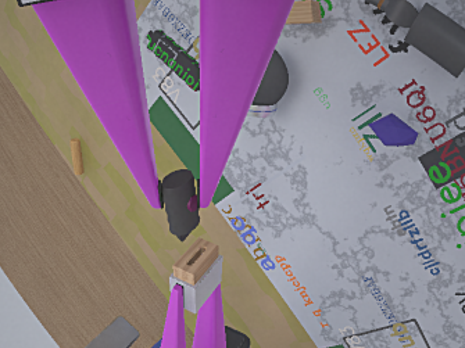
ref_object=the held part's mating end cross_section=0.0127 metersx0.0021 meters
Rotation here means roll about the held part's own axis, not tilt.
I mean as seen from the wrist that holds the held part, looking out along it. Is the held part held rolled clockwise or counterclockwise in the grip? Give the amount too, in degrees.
28.3 deg clockwise

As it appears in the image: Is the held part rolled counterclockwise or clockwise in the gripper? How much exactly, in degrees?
28.3 deg clockwise

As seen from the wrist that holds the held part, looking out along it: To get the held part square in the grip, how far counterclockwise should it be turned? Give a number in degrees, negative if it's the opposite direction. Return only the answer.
28.3

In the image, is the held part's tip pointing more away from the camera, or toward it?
away

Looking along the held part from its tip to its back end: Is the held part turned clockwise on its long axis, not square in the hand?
no
